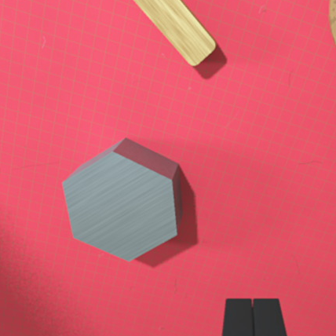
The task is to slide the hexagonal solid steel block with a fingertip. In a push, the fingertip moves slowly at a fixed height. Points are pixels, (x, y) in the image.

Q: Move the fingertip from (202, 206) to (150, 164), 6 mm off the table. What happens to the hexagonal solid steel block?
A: It slides, and turns counterclockwise by about 25° (seen from above).

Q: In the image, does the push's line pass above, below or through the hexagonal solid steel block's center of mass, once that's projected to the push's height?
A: Above it

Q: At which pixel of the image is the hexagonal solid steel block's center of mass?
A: (127, 199)

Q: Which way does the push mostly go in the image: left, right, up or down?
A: left
